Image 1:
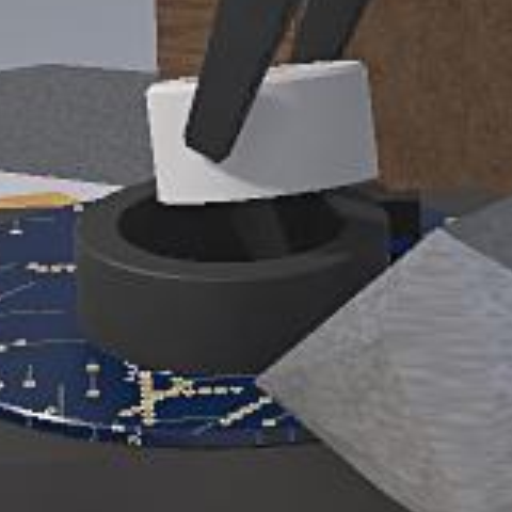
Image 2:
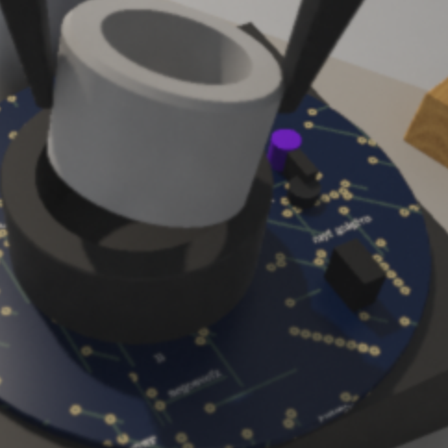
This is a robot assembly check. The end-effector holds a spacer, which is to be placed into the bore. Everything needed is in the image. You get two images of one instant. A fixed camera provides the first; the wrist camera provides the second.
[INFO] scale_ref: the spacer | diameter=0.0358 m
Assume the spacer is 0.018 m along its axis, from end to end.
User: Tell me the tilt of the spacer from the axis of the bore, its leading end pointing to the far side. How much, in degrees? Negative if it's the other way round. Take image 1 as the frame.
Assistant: -14
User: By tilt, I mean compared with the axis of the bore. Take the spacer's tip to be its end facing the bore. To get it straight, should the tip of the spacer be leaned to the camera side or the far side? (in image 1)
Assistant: Lean it 14° to the far side.
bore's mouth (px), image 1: (232, 220)
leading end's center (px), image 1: (269, 186)
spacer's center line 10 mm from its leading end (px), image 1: (262, 125)
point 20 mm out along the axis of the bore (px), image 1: (230, 103)
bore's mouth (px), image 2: (136, 174)
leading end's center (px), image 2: (149, 166)
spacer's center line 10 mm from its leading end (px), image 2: (163, 104)
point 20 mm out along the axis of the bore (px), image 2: (141, 61)
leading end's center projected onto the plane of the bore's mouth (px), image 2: (147, 196)
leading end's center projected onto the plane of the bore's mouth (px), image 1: (269, 221)
